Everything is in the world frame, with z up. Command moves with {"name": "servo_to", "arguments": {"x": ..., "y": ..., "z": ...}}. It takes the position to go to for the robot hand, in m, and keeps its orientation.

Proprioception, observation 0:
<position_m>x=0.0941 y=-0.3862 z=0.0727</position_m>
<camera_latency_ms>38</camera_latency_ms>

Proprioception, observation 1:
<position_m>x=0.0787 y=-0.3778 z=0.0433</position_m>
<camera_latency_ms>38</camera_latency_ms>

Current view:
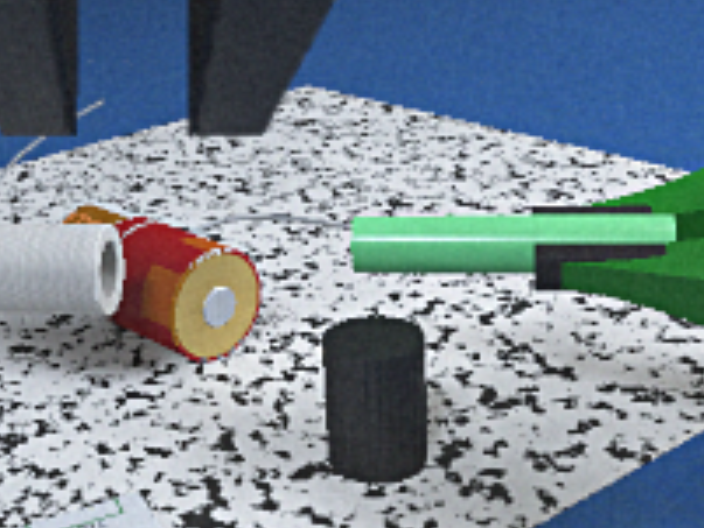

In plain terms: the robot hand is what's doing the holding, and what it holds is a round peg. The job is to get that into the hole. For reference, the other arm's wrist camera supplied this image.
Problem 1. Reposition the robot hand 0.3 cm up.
{"name": "servo_to", "arguments": {"x": 0.0787, "y": -0.3778, "z": 0.0463}}
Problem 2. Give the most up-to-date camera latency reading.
38 ms
